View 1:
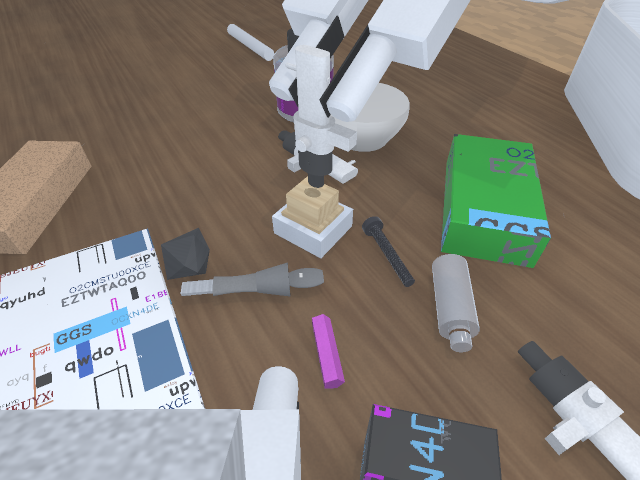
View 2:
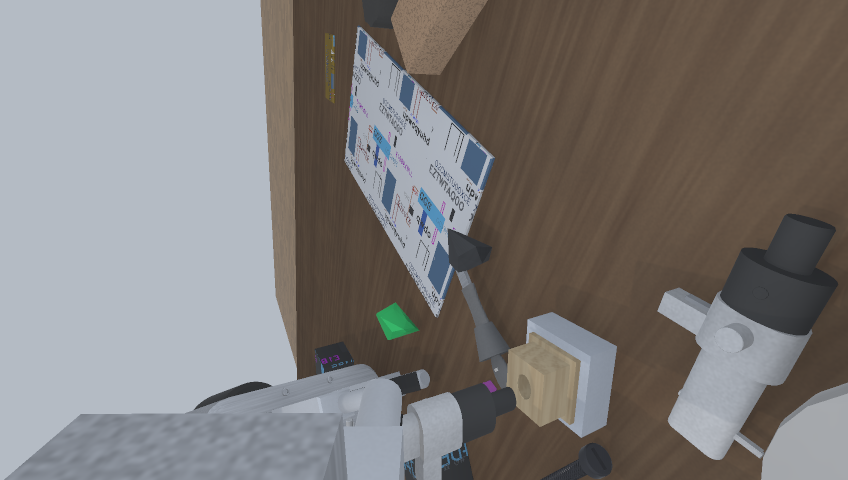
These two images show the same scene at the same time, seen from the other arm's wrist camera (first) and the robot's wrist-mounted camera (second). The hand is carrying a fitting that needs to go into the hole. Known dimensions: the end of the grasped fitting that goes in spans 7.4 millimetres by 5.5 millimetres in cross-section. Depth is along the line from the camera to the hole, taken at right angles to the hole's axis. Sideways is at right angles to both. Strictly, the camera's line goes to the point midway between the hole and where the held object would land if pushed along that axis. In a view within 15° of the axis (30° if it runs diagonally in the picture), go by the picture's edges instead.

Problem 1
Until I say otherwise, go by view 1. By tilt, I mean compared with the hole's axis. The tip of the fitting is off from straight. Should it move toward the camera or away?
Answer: toward
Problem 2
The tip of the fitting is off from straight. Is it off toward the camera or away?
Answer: away
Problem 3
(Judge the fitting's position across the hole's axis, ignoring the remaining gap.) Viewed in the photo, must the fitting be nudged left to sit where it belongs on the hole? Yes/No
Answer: Yes
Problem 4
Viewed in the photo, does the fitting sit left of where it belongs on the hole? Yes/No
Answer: No
